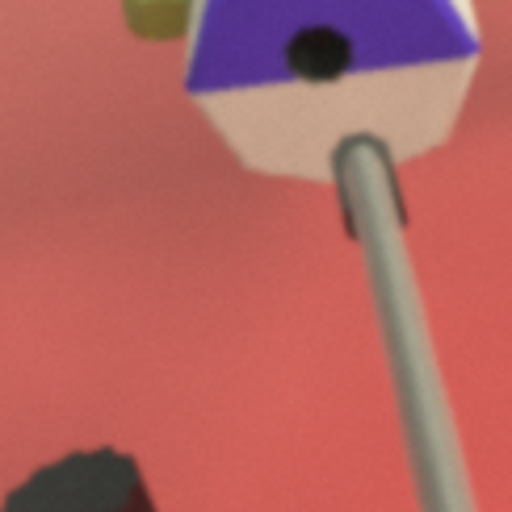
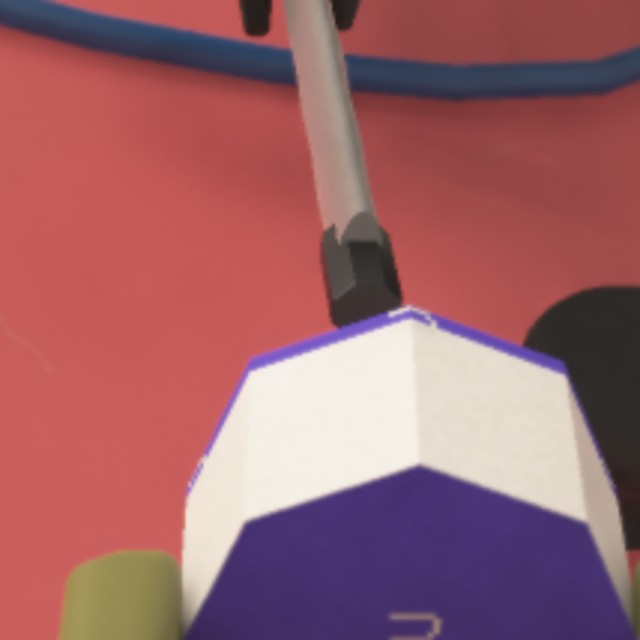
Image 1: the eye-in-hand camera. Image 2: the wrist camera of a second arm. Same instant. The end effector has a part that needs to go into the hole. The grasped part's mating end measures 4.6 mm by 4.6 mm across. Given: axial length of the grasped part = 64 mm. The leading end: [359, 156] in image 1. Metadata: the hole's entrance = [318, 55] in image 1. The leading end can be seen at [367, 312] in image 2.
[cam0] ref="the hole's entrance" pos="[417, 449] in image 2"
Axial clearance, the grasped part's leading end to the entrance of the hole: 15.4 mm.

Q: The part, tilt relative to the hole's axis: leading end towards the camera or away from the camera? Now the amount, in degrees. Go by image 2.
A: Away, 1°

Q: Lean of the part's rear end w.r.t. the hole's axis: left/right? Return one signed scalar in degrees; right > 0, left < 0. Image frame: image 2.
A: -5

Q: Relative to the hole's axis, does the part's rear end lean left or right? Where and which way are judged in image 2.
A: Left
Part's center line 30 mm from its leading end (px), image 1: [429, 435]
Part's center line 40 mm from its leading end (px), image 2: [312, 30]
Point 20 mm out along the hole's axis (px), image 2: [407, 275]
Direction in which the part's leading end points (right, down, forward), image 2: [0.16, 0.58, -0.80]
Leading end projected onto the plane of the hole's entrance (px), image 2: [371, 450]
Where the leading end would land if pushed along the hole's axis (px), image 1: [350, 51]

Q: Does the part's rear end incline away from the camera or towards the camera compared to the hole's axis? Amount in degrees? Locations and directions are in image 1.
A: Towards, 2°
